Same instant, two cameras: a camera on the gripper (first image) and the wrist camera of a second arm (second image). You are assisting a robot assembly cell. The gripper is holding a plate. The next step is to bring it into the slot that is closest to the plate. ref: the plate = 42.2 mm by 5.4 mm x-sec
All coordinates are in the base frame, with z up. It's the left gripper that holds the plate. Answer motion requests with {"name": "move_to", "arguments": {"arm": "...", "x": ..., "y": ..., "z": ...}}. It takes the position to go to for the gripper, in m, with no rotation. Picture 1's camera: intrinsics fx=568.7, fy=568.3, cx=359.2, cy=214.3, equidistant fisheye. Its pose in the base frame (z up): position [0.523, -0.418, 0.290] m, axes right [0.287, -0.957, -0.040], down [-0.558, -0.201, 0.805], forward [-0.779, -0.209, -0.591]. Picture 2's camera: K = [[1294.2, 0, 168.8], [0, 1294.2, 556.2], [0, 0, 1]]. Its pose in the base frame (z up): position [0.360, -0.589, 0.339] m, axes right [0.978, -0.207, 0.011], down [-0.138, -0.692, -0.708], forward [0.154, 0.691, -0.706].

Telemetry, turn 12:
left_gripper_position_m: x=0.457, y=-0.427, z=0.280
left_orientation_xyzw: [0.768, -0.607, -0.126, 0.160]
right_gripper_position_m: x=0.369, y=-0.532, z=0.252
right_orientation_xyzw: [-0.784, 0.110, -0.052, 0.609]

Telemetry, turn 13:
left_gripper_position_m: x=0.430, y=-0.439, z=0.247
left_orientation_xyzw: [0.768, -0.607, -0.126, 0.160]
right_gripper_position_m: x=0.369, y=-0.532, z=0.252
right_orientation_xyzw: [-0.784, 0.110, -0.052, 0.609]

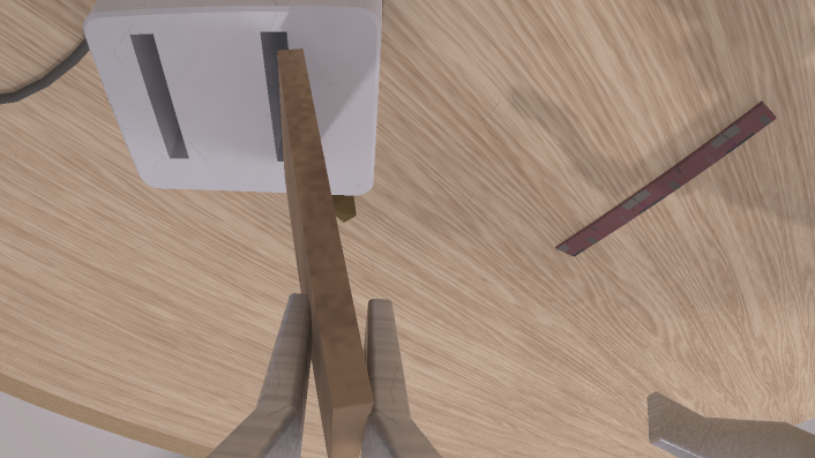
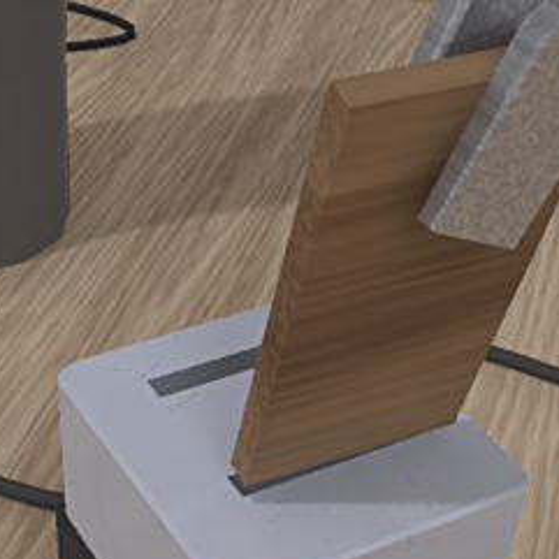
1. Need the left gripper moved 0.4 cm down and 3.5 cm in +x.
{"name": "move_to", "arguments": {"arm": "left", "x": 0.465, "y": -0.439, "z": 0.243}}

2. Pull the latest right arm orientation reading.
[-0.784, 0.110, -0.052, 0.609]

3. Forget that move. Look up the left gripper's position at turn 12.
x=0.457, y=-0.427, z=0.280
